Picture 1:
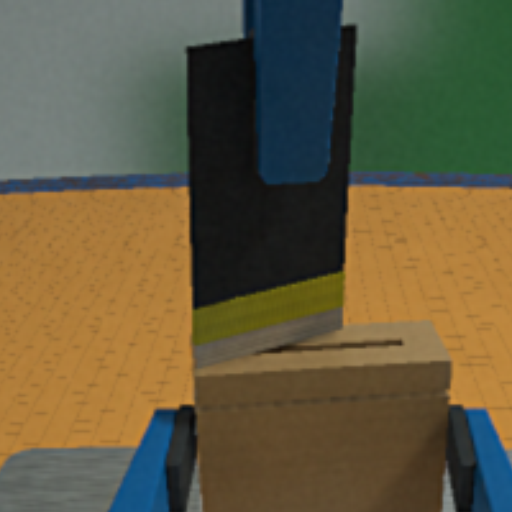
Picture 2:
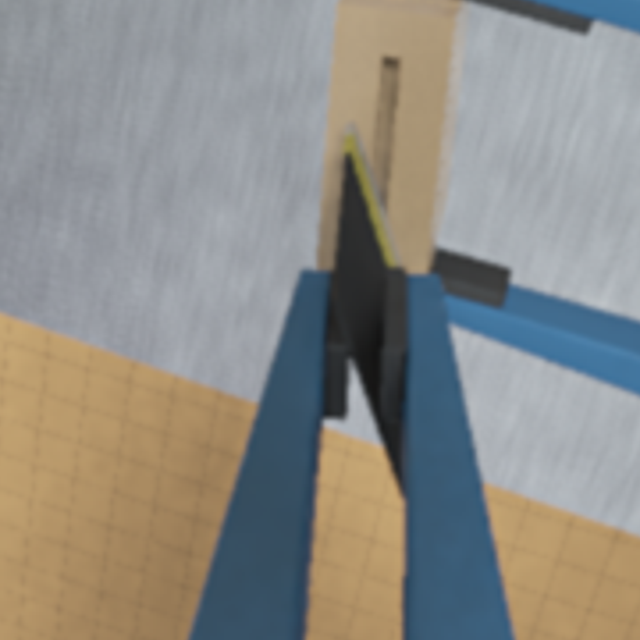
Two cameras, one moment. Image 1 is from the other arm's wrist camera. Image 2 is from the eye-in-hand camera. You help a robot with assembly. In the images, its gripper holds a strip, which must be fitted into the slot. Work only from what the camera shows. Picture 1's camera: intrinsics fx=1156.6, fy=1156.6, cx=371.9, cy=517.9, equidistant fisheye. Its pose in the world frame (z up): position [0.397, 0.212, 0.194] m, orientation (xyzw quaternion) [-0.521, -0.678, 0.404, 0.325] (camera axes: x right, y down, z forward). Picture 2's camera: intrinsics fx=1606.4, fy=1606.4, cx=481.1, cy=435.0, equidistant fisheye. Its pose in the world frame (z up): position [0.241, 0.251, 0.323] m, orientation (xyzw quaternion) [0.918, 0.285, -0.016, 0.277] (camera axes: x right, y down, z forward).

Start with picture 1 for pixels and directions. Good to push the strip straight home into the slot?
No. Swing the strip's tail end 7° away from the camera, pivoting on its tip. Twist it 22° clockwise, as seen from its tail end. Move the strip 0.0073 m right and 0.0012 m away from the camera. Then guide it straight in.
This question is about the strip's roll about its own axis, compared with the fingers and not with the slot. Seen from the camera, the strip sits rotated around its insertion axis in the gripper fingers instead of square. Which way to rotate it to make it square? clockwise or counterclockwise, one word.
clockwise
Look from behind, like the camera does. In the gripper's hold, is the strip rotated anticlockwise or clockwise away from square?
It's rotated anticlockwise by 19 degrees.
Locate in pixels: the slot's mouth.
[318, 346]
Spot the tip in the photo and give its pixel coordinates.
[269, 346]
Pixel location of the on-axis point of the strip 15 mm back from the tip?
[270, 258]
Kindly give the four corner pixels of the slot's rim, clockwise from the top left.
[233, 348], [399, 338], [402, 344], [234, 354]
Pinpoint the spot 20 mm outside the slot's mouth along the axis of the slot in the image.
[318, 222]
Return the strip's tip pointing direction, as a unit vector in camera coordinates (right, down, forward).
[-0.06, 0.76, 0.65]
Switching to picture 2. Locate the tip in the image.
[378, 208]
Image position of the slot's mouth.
[382, 153]
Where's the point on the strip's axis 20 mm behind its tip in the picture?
[375, 277]
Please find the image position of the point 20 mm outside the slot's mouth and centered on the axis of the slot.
[358, 217]
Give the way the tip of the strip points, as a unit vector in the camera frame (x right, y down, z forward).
[-0.04, -0.53, 0.85]
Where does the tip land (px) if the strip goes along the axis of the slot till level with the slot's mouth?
[379, 206]
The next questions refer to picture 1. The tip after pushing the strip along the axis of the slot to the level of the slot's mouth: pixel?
[269, 350]
